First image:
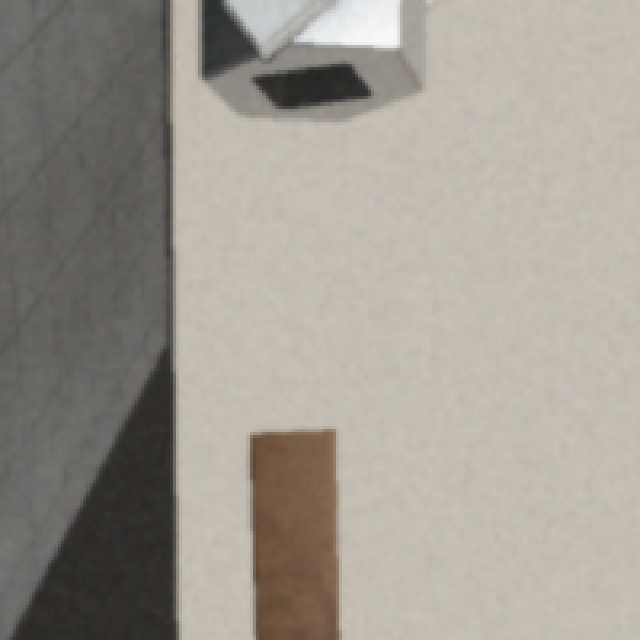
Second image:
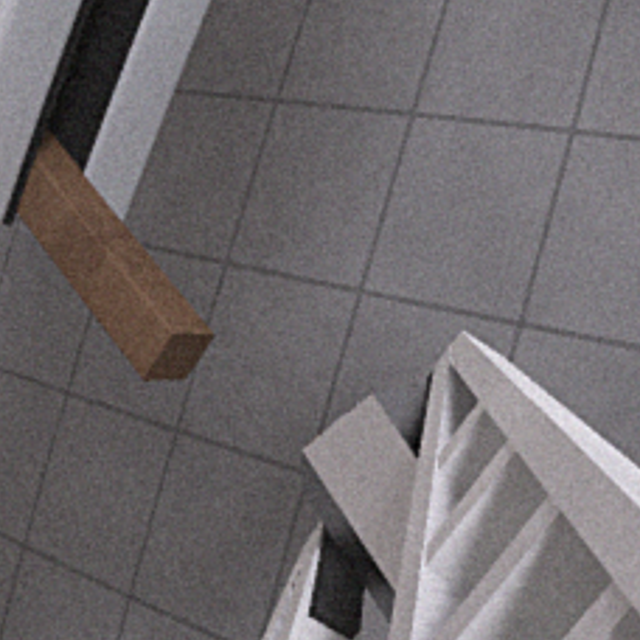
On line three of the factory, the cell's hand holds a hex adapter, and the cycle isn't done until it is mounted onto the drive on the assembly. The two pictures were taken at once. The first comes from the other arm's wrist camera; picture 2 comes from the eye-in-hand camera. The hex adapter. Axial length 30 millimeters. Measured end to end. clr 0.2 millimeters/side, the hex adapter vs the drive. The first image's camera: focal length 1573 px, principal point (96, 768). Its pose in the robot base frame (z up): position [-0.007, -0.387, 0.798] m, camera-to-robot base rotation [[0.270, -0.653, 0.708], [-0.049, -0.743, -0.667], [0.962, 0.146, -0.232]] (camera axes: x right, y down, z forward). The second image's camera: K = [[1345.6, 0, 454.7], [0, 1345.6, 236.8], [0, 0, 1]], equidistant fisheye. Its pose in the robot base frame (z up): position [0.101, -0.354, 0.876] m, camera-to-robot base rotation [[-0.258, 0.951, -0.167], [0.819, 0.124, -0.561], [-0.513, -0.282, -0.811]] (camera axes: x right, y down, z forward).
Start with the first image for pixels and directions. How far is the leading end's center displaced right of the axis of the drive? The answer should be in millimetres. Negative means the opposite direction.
2

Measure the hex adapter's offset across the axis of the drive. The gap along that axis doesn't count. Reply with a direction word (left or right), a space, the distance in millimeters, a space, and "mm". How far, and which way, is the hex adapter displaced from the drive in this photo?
right 2 mm

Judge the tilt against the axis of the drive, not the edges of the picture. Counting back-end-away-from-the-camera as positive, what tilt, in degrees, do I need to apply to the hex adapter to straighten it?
-7 degrees

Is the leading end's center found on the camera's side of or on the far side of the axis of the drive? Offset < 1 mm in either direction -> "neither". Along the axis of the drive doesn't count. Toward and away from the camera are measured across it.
Camera's side

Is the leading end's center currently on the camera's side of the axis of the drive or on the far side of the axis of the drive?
Camera's side

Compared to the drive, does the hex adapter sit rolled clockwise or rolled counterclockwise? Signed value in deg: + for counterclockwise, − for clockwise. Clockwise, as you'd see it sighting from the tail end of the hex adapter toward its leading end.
-18
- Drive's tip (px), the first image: (291, 432)
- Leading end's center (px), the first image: (312, 87)
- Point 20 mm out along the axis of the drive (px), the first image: (284, 154)
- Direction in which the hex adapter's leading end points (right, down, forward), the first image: [-0.01, 1.00, 0.07]
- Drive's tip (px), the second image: (179, 357)
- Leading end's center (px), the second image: (365, 433)
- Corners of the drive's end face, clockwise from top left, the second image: (173, 332), (216, 333), (185, 380), (141, 381)
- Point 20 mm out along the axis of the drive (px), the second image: (298, 503)
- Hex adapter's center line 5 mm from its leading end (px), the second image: (395, 478)
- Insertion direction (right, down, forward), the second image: [-0.64, -0.63, 0.44]
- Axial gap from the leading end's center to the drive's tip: 22 mm
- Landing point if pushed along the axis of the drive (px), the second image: (223, 271)
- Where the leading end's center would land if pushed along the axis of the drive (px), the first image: (320, 426)
